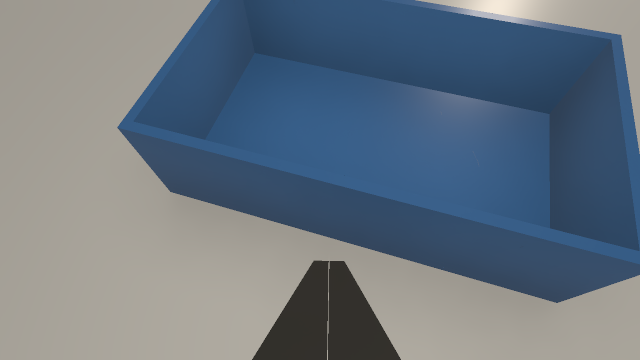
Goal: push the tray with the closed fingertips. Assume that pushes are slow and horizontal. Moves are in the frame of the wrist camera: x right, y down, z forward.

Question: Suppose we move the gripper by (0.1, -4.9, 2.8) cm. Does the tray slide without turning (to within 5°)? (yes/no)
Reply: no

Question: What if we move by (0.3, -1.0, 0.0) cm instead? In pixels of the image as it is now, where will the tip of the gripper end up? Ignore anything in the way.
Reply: (336, 238)
